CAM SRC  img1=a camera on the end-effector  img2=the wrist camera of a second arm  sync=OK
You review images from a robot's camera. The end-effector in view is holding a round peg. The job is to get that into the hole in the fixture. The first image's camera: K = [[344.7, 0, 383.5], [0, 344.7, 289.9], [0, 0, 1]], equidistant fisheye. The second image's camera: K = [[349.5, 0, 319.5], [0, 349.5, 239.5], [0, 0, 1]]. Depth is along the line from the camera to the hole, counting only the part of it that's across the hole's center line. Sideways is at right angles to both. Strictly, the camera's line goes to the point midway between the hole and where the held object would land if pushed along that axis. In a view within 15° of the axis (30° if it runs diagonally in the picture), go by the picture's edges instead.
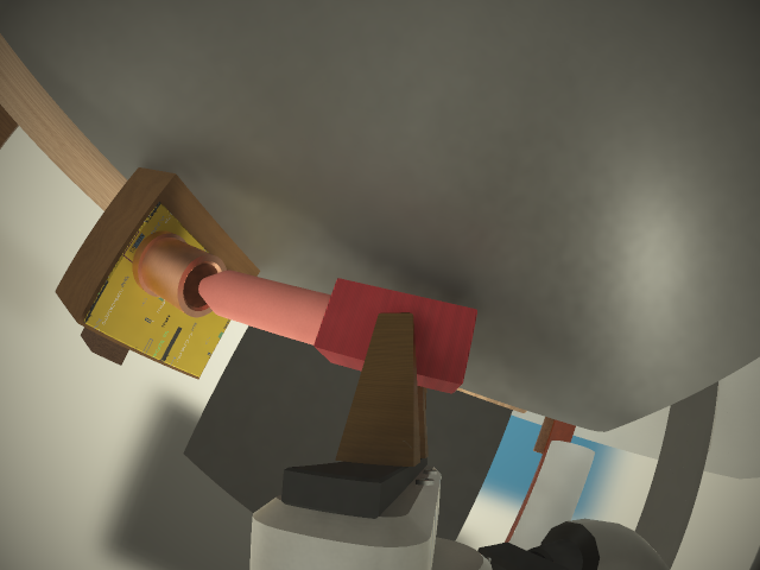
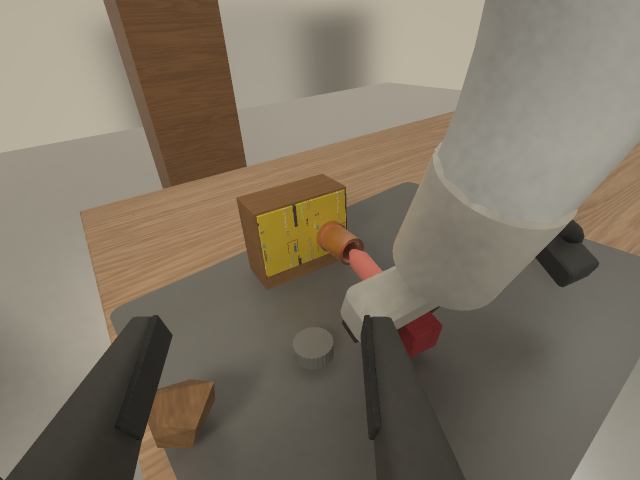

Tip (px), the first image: (204, 286)
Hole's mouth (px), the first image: (203, 286)
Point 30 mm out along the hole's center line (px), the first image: (251, 310)
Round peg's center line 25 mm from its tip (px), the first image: (251, 300)
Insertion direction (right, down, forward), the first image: [-0.89, -0.31, 0.32]
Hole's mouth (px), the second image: (352, 251)
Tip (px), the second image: (352, 252)
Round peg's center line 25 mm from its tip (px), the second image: (366, 269)
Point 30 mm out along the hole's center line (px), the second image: (371, 267)
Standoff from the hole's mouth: 0.9 mm
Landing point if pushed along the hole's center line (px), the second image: (352, 251)
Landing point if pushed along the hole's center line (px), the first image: (203, 286)

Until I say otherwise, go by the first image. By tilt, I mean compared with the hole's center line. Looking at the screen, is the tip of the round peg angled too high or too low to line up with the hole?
Too low

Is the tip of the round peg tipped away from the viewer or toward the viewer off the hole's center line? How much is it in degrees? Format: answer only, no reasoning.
7° toward
